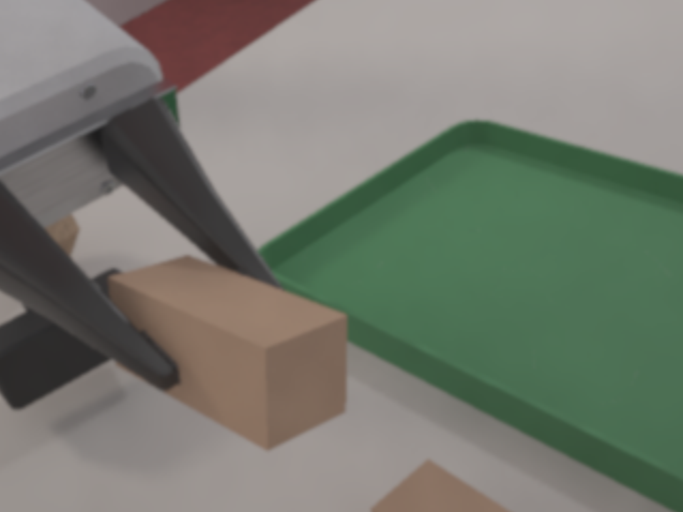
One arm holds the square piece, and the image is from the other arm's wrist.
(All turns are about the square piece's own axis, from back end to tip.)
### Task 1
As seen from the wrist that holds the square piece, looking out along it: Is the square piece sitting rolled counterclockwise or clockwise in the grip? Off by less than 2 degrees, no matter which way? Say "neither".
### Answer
Counterclockwise
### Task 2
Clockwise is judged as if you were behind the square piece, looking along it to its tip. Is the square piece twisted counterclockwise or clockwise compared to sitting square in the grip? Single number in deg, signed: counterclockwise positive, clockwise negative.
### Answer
18
